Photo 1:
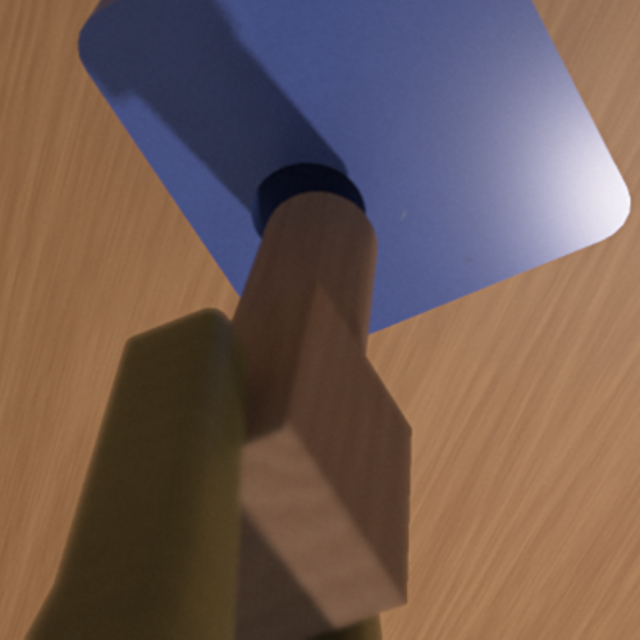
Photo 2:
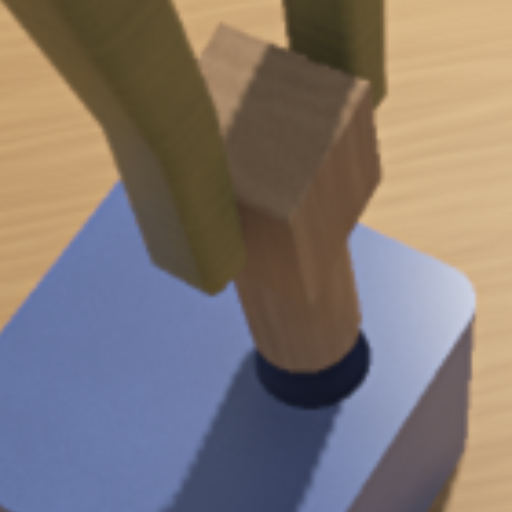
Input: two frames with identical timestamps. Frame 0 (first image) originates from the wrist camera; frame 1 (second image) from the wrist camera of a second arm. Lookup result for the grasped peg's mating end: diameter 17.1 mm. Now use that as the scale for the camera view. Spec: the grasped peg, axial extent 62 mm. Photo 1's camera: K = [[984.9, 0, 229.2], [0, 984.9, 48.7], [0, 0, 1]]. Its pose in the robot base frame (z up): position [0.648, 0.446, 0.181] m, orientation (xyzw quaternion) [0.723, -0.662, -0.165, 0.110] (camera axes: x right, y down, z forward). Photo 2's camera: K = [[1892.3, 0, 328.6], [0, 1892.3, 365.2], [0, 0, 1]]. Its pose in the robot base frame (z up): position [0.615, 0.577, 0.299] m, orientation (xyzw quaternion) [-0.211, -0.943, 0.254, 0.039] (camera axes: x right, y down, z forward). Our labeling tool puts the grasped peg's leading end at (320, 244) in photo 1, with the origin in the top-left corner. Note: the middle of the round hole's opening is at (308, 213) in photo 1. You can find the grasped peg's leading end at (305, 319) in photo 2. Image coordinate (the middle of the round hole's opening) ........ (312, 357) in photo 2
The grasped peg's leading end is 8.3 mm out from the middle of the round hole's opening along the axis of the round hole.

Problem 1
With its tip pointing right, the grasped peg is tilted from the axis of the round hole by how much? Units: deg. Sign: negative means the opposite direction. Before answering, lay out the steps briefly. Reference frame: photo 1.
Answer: Tip at (320, 244)
50 mm back along its center line: (268, 465)
If it were straight, that would be at (315, 516)
The difference has a component of 48.5 px left
At about 9.78 px/mm, that's 48.5 / 9.78 = 5.0 mm
Its back end leans asin(5.0 / 50) = 6° that way, so its tip points right
Final answer: 6
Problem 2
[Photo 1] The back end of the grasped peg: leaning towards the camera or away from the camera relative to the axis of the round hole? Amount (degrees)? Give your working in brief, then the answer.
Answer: Tip at (320, 244)
50 mm back along its center line: (268, 465)
If it were straight, that would be at (315, 516)
The difference has a component of 42.6 px towards the camera
At about 7.37 px/mm, that's 42.6 / 7.37 = 5.8 mm
Its back end leans asin(5.8 / 50) = 7° that way, so its tip points away from the camera
Final answer: 7 degrees towards
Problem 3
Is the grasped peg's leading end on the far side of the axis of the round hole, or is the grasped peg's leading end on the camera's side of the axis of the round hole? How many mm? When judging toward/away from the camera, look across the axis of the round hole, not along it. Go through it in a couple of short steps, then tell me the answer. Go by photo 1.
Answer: Photo 1: tip at (320, 244), round hole at (308, 213)
Photo 2: tip at (305, 319), round hole at (312, 357)
Let g be the gap along the axis, d the offset away from photo 1's camera, and s the offset to the right in photo 1
s ≈ 2.0 mm
In photo 1 it looks 4.6 mm out along the axis: 0.52 g + 0.85 d - 0.01 s = 4.6
In photo 2 it looks -0.6 mm across the axis (right is positive): 0.91 d - 0.42 s = -0.6
Solving: g = 8.5 mm, d = 0.3 mm
Final answer: 0.3 mm to the far side
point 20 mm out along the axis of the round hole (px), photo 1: (305, 289)
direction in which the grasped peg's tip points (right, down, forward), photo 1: [0.19, -0.26, 0.95]
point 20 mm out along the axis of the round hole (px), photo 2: (306, 288)
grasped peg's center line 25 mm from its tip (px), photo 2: (287, 249)
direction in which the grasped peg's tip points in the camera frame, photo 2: [0.09, 0.36, 0.93]
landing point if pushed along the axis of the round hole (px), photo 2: (307, 346)
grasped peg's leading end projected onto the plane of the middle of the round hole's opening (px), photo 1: (320, 215)
